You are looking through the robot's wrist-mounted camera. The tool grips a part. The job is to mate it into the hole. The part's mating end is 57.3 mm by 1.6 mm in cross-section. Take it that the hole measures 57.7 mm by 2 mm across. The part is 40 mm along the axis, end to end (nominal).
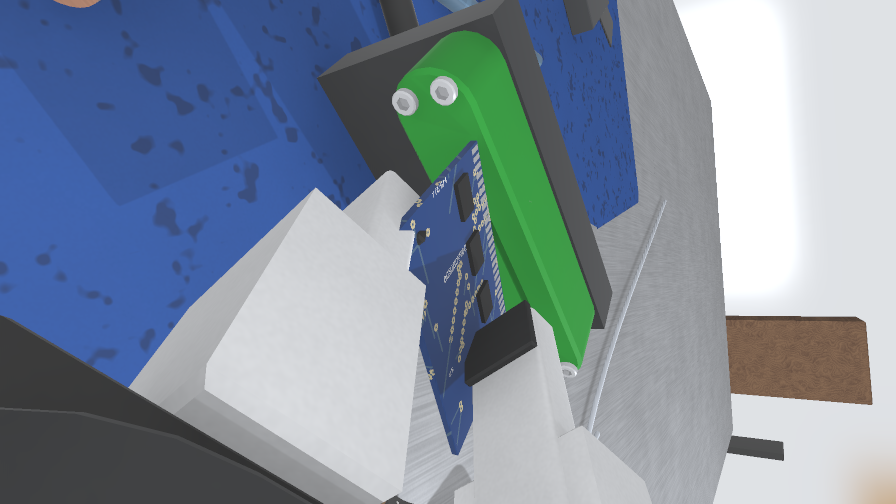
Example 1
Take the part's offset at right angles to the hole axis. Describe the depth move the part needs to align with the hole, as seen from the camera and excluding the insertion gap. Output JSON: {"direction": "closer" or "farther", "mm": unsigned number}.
{"direction": "farther", "mm": 6}
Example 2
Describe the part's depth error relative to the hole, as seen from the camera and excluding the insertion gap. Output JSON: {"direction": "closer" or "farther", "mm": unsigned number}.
{"direction": "closer", "mm": 6}
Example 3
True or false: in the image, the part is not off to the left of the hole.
False
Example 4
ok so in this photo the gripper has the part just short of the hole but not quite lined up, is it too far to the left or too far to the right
too far to the left
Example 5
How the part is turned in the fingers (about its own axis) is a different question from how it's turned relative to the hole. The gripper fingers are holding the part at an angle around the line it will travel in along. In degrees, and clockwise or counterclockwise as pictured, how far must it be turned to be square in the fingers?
30 degrees, counterclockwise
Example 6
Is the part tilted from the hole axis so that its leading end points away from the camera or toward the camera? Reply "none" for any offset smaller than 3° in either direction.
Away
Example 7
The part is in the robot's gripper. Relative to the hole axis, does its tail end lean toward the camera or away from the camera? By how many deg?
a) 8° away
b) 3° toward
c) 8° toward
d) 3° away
c
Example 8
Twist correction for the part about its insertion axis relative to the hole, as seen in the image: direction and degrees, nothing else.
counterclockwise 11°
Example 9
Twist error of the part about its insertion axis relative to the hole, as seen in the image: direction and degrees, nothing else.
clockwise 11°
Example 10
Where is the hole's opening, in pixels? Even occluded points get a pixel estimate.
[505, 258]
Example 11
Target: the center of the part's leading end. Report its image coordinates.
[492, 248]
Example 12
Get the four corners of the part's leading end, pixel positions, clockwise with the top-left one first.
[471, 143], [477, 143], [509, 331], [504, 330]
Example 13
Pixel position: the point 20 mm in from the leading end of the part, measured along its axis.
[464, 297]
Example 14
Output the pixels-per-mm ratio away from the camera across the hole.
2.6
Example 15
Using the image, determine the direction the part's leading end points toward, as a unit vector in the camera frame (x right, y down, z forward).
[0.38, -0.55, 0.74]
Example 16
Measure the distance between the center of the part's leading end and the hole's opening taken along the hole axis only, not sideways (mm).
4
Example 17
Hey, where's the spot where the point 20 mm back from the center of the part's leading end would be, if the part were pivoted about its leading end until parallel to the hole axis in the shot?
[464, 306]
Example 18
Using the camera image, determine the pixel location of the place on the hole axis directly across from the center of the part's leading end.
[500, 269]
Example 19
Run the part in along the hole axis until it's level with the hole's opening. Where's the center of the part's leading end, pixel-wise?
[497, 237]
